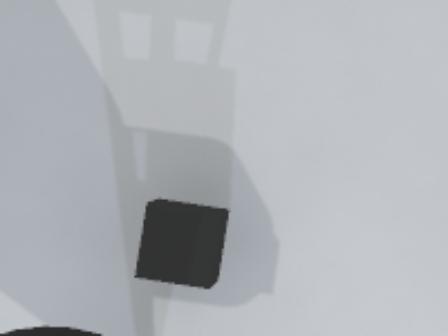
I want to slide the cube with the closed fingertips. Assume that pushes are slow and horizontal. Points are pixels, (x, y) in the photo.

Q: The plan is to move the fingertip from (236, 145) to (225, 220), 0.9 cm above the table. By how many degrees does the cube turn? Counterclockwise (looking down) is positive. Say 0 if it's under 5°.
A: -15
